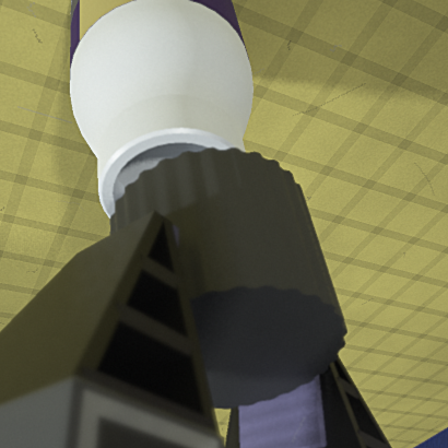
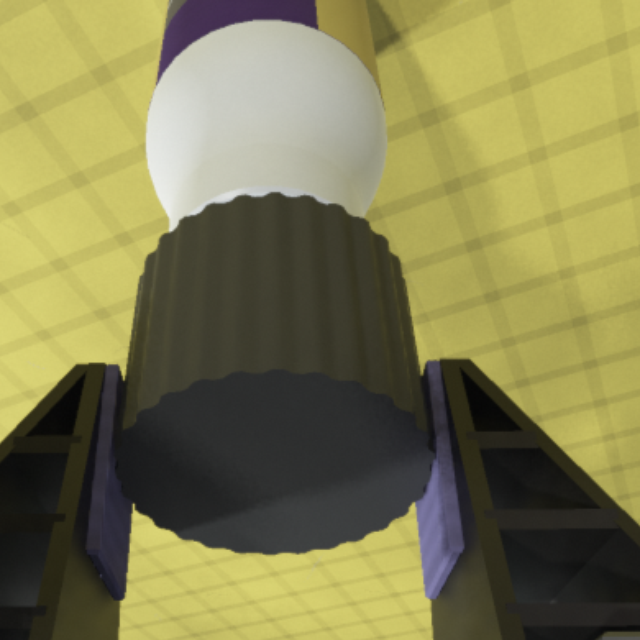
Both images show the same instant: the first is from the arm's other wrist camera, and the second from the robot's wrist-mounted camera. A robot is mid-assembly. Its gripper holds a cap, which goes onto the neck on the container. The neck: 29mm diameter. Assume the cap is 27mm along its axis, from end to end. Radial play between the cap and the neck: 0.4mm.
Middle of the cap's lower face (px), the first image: (208, 225)
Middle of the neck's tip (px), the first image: (176, 192)
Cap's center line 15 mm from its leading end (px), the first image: (221, 293)
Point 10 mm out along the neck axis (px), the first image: (181, 231)
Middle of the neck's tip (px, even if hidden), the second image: (267, 272)
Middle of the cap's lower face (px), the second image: (271, 302)
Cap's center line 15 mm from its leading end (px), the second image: (272, 391)
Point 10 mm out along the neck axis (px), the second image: (267, 323)
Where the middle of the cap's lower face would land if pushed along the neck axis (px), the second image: (270, 242)
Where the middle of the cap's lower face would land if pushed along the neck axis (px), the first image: (200, 178)

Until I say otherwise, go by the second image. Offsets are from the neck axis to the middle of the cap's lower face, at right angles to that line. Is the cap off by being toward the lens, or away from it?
Toward the lens, 6 mm.

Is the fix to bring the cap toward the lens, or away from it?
Away from the lens, 6 mm.

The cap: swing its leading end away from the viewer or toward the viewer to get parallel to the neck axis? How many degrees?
Toward, 1°

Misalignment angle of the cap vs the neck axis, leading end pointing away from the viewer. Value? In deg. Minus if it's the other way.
1
